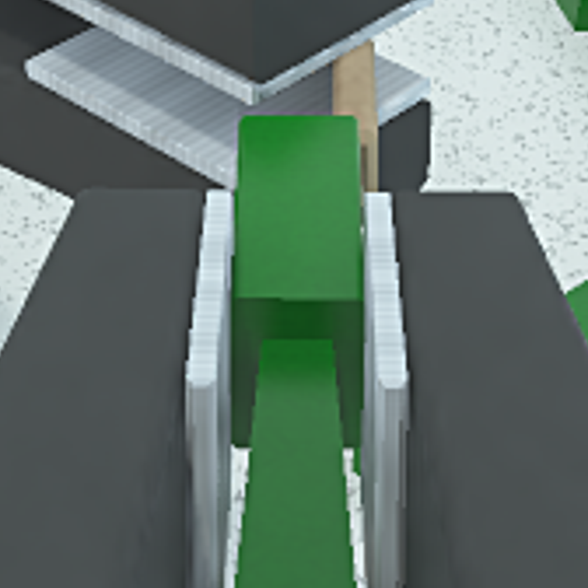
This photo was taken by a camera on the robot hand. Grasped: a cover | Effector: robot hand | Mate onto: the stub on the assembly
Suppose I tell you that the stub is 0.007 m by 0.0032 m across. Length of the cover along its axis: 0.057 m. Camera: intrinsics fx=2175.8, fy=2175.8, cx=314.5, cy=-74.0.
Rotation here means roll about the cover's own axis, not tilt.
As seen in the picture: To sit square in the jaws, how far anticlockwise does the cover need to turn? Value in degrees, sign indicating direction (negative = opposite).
0.0
